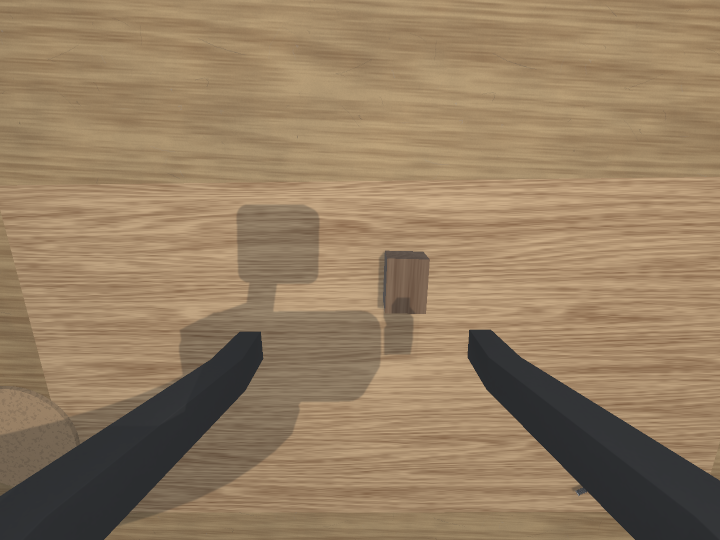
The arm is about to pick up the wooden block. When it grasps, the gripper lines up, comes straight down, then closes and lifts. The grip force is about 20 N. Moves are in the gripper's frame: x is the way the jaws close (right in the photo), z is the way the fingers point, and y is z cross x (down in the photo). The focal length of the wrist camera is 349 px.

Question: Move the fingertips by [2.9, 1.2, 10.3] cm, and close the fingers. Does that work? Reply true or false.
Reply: false

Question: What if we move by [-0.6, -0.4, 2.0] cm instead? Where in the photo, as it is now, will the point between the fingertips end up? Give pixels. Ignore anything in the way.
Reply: [350, 315]

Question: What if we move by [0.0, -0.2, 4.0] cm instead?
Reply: [364, 303]

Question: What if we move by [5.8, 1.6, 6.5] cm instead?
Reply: [467, 316]

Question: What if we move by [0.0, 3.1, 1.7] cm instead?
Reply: [365, 390]

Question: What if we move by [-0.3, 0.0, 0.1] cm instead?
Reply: [357, 343]

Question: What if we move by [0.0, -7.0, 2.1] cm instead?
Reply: [362, 154]

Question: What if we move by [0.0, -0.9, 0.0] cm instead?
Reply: [364, 321]

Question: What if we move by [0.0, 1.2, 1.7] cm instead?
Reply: [364, 351]
